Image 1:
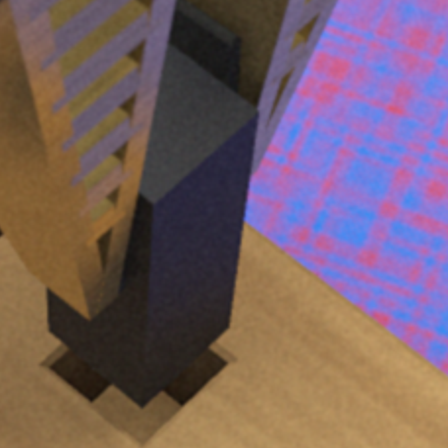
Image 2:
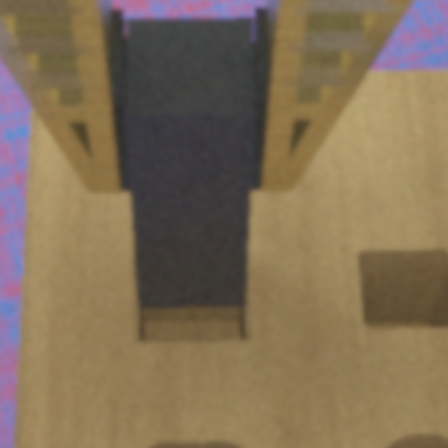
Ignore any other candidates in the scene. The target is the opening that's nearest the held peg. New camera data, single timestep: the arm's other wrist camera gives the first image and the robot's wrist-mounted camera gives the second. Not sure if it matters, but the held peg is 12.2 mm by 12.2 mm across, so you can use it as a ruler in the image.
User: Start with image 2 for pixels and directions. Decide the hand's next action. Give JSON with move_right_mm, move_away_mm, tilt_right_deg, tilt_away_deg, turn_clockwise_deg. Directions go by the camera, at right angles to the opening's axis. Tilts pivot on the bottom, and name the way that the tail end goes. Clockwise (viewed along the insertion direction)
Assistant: {"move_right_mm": -0.1, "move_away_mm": 0.2, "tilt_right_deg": 0, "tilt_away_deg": 0, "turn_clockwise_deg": 0}
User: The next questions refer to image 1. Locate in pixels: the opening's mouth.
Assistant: [139, 362]
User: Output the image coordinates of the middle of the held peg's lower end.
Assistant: [138, 329]
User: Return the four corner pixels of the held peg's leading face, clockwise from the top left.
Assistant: [47, 330], [135, 253], [229, 327], [142, 409]
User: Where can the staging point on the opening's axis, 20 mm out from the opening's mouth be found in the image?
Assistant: [144, 249]
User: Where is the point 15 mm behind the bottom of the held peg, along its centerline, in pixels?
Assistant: [143, 241]
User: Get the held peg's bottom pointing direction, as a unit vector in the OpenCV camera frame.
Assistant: [-0.03, 0.43, 0.90]
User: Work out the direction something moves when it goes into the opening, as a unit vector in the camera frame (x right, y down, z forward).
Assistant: [-0.03, 0.43, 0.90]
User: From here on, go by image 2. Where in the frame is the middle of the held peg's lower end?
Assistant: [191, 263]
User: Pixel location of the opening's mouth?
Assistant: [191, 291]
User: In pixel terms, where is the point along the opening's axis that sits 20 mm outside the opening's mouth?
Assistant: [190, 188]
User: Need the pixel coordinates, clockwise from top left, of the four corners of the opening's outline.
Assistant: [138, 249], [242, 247], [246, 335], [138, 337]
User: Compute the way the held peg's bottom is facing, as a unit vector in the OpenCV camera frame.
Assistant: [0.01, 0.50, 0.87]
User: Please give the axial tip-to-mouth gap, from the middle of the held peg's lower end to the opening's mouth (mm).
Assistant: 6.1 mm
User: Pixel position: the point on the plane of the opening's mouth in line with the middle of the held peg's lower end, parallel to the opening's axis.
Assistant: [191, 293]
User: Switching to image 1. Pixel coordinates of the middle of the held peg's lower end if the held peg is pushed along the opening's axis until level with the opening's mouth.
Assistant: [137, 361]
